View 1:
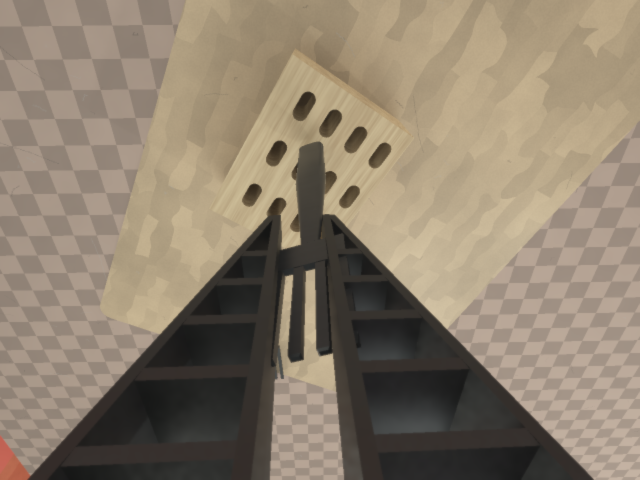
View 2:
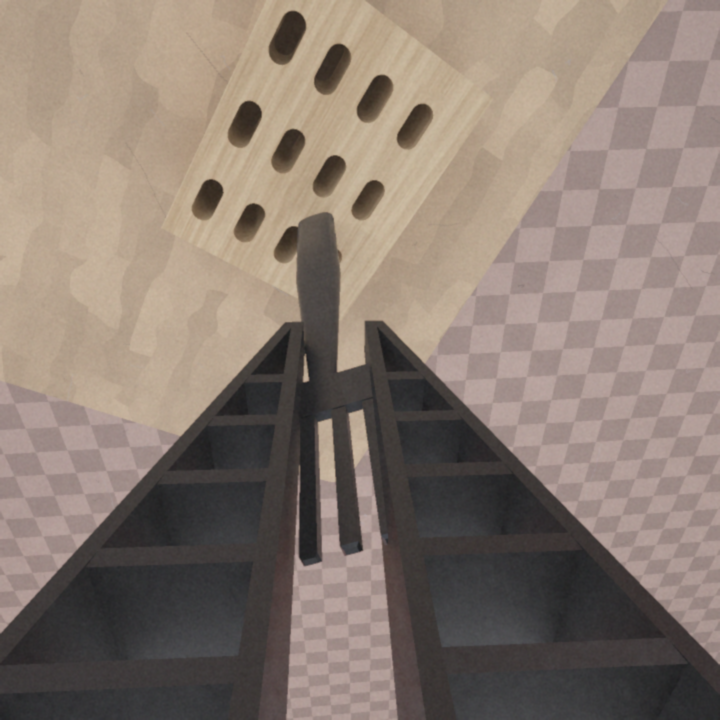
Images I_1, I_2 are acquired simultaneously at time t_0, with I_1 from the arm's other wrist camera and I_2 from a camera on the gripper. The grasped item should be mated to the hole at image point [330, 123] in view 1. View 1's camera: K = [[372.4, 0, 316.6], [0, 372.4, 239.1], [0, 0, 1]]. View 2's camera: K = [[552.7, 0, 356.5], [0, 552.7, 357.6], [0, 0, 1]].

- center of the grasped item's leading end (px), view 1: (311, 146)
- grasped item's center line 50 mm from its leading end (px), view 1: (310, 186)
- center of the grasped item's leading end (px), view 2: (315, 218)
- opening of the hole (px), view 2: (289, 245)
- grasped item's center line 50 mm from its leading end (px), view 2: (318, 285)
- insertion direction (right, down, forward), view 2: [-0.08, -0.54, 0.84]
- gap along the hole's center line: 2.7 mm
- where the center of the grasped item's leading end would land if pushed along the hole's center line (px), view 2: (315, 215)
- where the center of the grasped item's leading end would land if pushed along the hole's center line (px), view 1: (311, 144)

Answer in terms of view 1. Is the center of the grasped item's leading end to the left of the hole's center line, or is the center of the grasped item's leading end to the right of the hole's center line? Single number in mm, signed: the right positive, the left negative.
-9.2

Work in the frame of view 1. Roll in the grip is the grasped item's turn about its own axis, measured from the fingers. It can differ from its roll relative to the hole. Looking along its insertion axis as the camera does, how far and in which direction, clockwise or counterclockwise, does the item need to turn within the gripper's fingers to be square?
It needs to turn 17° clockwise in the fingers.

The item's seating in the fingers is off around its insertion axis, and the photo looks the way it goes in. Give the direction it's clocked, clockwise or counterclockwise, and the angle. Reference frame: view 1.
counterclockwise, 17°

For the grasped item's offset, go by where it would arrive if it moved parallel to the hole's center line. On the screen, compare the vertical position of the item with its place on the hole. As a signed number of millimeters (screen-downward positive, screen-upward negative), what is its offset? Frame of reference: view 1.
+9.7 mm

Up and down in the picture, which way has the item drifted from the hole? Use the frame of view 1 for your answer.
Down

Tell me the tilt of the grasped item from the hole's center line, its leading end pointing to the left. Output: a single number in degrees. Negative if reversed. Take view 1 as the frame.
0

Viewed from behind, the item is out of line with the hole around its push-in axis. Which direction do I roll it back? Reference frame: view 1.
Counterclockwise

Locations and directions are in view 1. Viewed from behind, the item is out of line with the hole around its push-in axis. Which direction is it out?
Clockwise

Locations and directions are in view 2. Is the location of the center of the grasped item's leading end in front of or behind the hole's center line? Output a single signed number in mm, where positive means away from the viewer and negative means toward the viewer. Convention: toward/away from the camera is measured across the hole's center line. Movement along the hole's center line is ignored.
-10.3

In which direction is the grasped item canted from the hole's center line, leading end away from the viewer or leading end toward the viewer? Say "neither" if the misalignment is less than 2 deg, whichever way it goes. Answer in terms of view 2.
neither
